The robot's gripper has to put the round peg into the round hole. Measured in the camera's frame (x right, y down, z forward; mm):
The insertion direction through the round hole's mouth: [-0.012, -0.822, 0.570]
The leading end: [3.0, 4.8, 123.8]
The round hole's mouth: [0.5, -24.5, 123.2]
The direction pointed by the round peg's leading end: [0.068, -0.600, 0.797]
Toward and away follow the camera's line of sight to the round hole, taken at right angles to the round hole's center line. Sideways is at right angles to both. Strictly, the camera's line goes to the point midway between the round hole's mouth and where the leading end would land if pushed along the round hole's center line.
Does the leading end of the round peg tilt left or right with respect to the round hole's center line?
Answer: right
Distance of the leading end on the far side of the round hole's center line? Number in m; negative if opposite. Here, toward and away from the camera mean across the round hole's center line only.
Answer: +0.0172
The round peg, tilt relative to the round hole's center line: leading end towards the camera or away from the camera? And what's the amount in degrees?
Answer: away, 18 degrees
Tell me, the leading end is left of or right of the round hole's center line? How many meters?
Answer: right, 0.0017 m
